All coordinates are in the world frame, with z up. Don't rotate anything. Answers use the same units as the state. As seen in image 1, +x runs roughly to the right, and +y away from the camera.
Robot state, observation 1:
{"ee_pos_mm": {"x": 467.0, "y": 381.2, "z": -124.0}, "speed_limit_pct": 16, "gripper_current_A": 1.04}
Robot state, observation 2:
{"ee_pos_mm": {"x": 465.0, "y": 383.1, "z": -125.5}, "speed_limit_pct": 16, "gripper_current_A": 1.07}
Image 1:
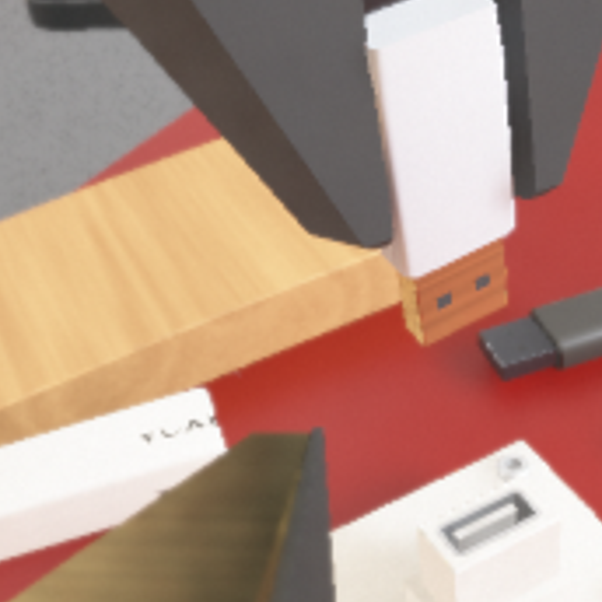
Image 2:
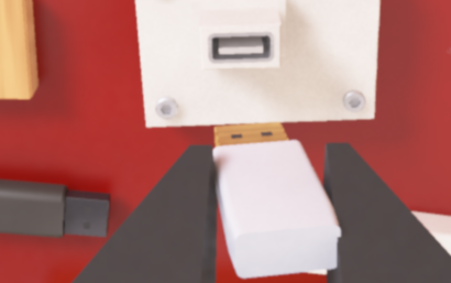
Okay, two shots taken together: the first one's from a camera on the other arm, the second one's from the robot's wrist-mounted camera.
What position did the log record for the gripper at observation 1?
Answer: {"x": 467.0, "y": 381.2, "z": -124.0}
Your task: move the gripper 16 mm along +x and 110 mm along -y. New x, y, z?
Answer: {"x": 481.0, "y": 273.1, "z": -125.5}
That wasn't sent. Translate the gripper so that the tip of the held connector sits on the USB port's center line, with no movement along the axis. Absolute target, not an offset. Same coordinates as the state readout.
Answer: {"x": 468.5, "y": 378.8, "z": -125.5}
